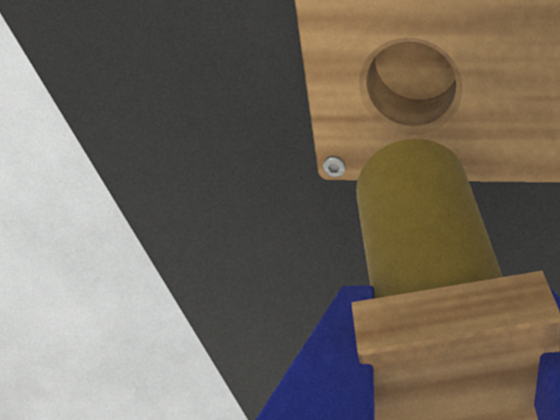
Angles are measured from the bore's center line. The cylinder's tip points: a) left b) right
a
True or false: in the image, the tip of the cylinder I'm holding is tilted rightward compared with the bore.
False
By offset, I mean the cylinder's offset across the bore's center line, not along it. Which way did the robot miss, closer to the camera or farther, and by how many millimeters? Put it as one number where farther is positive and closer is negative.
-4.8 mm
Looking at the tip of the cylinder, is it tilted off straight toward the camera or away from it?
Away
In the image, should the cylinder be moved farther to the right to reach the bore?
No
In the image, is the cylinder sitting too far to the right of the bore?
Yes
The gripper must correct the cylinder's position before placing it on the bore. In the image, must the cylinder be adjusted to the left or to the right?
To the left
